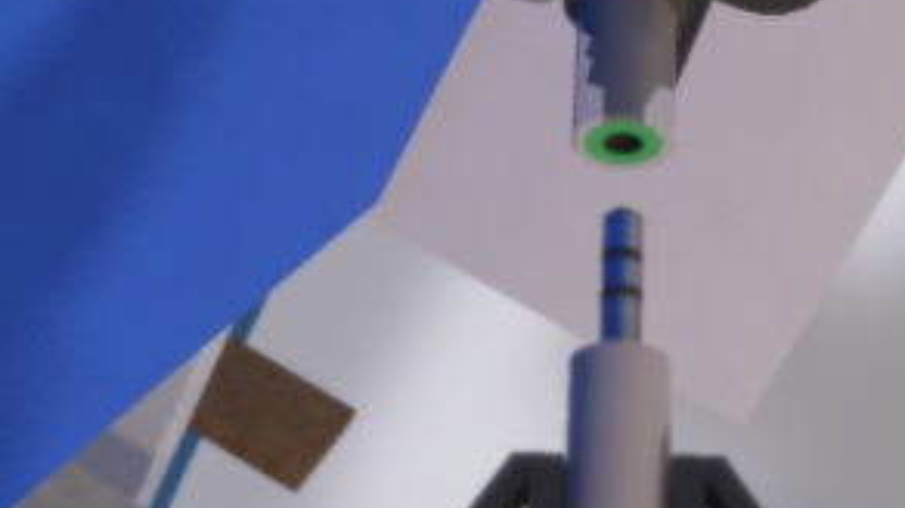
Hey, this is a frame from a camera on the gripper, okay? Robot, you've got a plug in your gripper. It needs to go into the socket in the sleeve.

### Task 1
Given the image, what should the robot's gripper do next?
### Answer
Move the plug 0.68 cm away from the camera. Then slide it straight in.
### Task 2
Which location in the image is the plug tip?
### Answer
(623, 213)
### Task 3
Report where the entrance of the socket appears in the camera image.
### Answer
(623, 143)
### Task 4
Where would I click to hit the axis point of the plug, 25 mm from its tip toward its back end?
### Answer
(617, 490)
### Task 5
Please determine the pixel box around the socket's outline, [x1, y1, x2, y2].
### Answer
[601, 131, 644, 155]
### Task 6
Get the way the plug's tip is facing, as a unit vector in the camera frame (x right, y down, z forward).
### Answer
[0.03, -0.81, 0.59]
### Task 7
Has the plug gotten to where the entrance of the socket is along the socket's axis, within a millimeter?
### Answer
no
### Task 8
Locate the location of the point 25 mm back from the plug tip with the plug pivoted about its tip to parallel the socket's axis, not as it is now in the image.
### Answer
(617, 490)
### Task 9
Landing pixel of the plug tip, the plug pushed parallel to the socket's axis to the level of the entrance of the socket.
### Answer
(625, 102)
